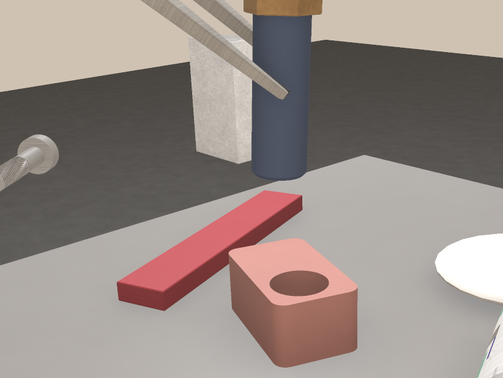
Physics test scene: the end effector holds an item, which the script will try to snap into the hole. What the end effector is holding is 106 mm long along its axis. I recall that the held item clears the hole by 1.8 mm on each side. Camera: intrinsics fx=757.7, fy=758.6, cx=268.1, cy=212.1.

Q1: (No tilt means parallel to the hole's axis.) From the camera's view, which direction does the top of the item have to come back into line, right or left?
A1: Left

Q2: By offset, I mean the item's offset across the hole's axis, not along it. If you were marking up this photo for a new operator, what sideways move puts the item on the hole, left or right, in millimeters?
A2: Right, 9 mm

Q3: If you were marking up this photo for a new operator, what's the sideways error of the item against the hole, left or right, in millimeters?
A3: Left, 9 mm

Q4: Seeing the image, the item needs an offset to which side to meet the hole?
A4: The right

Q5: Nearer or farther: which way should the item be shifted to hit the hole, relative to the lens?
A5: Nearer

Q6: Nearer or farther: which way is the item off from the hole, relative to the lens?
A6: Farther

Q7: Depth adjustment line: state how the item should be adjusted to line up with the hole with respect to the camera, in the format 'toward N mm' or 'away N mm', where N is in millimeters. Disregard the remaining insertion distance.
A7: toward 3 mm
